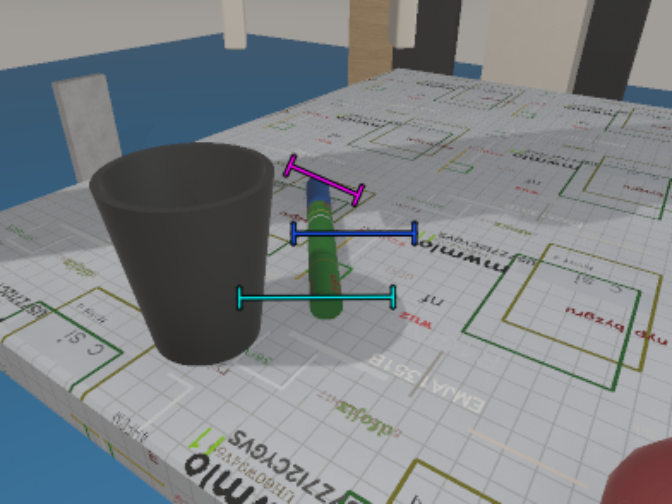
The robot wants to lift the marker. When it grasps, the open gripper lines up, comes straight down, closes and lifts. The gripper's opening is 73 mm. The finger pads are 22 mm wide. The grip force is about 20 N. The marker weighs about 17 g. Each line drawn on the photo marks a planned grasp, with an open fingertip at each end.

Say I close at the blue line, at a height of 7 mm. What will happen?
It's held firmly, and lifts cleanly.
